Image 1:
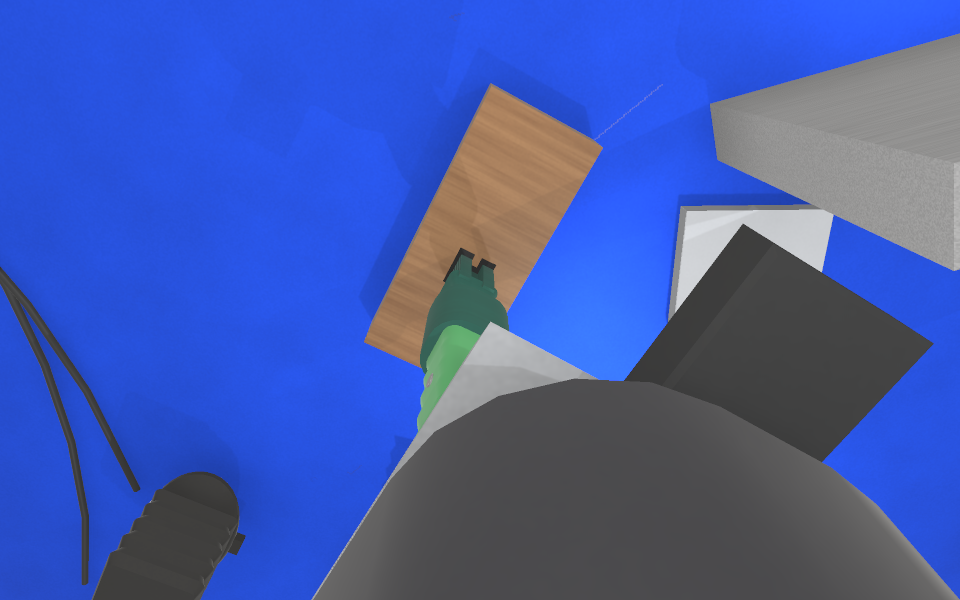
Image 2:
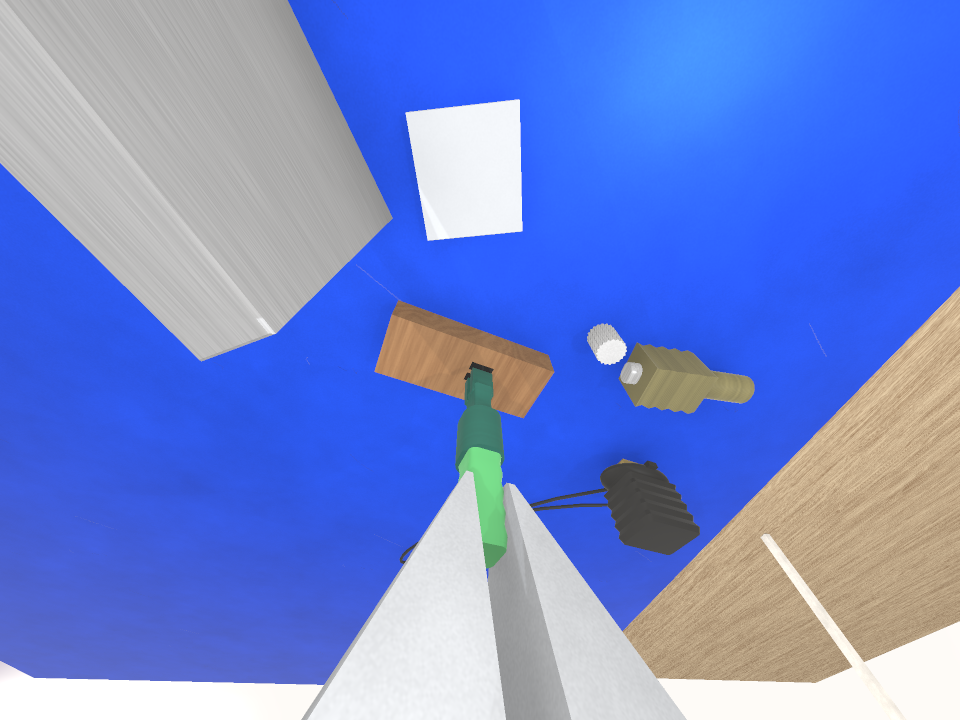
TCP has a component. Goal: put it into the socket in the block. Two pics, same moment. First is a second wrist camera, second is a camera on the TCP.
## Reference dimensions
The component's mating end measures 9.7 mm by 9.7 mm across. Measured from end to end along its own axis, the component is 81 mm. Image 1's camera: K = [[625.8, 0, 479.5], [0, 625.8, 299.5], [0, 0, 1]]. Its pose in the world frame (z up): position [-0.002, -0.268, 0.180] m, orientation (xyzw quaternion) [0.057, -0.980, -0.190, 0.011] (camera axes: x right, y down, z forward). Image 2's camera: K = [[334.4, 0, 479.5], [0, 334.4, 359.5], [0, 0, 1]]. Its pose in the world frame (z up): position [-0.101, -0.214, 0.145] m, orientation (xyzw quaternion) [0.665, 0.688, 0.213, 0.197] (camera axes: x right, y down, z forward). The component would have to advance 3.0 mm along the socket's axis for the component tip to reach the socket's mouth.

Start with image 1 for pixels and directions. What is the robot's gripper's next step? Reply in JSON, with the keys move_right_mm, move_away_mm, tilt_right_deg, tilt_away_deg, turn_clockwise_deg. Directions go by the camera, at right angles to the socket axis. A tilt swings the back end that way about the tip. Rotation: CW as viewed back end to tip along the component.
{"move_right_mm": 0.0, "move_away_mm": 0.1, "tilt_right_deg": 0, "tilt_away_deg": 0, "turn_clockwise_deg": 0}
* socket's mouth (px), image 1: (469, 273)
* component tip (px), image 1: (469, 276)
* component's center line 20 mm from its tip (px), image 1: (468, 304)
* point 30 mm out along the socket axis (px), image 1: (467, 315)
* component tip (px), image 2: (478, 377)
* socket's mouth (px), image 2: (478, 374)
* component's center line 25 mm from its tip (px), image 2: (479, 414)
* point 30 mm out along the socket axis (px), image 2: (479, 417)
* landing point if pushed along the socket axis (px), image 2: (478, 374)
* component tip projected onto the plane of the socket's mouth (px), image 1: (469, 272)
